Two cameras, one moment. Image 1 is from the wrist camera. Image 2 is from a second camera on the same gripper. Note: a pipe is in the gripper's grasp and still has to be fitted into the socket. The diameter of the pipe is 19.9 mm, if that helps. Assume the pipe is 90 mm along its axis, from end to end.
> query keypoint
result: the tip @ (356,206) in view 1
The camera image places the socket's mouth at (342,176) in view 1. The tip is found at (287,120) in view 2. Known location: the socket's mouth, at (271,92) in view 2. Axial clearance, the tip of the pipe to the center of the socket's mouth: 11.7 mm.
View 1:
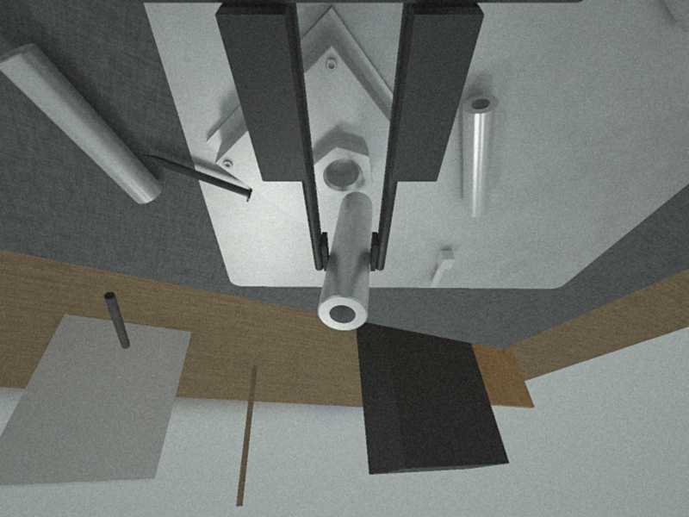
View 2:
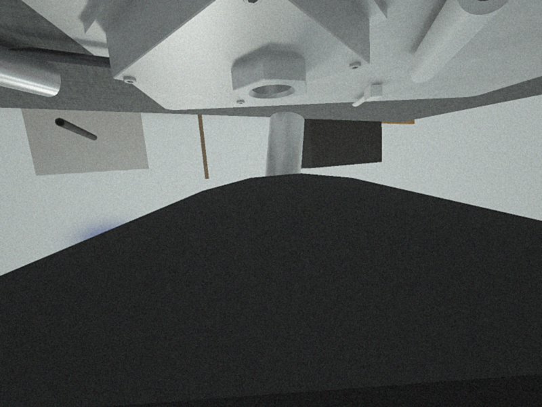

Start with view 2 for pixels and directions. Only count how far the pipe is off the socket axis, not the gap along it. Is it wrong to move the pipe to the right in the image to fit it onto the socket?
Yes
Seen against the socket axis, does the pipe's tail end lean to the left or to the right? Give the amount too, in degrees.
8.0° left
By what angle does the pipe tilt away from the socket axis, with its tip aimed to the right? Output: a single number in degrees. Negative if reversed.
8.0
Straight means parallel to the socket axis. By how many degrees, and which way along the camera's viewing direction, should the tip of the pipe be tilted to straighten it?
15.8° toward the camera
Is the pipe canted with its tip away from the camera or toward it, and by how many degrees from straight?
Tip away from the camera, 15.8°
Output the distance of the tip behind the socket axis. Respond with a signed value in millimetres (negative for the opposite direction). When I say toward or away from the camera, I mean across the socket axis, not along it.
14.7
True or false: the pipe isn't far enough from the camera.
False
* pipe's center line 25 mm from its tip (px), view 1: (353,227)
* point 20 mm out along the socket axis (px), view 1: (344,198)
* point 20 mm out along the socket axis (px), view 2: (274,132)
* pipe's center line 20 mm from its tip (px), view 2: (284,153)
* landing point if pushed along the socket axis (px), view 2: (285,98)
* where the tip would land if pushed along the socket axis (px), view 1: (355,193)
